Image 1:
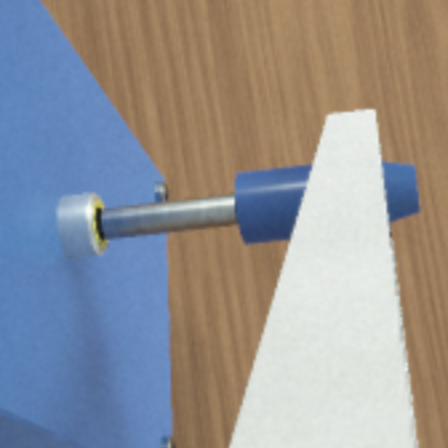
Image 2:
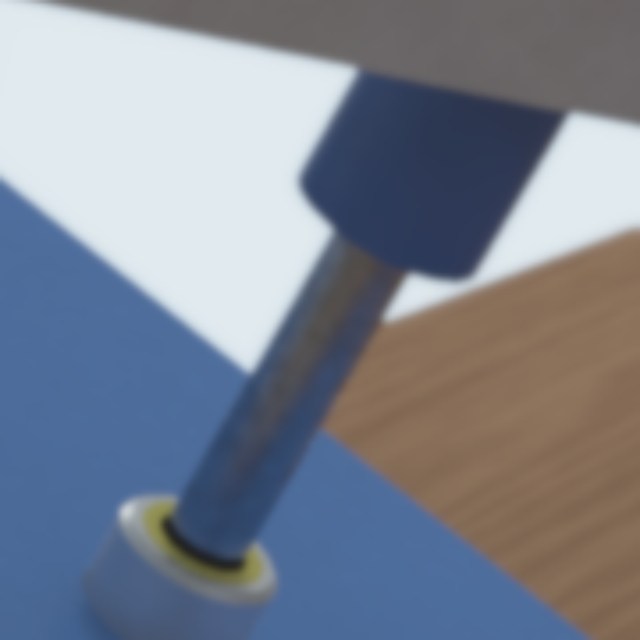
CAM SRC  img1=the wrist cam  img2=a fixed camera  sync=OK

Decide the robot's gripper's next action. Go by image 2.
It's lined up and straight, so slide it straight in.
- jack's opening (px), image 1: (100, 223)
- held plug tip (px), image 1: (101, 224)
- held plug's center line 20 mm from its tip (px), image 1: (257, 206)
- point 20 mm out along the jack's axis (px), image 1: (256, 206)
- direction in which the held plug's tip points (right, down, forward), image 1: [-0.99, 0.11, 0.06]
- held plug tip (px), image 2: (204, 541)
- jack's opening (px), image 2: (203, 543)
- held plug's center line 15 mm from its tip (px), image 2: (356, 277)
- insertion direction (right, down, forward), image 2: [-0.49, 0.81, 0.32]
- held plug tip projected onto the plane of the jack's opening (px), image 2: (202, 544)
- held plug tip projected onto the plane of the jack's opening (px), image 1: (100, 224)

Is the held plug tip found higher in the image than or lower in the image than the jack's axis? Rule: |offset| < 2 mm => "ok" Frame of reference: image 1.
ok
